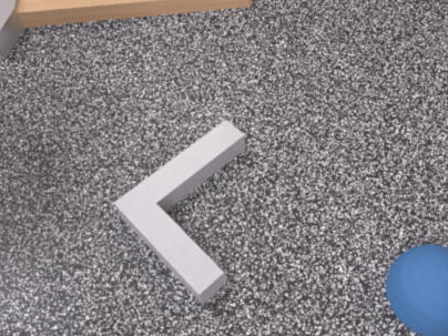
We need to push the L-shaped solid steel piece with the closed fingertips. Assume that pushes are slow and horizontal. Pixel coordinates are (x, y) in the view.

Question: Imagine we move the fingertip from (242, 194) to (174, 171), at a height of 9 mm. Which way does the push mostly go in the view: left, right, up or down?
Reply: left

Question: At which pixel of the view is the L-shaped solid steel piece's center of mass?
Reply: (181, 204)

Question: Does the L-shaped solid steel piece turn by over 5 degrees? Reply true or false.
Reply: true
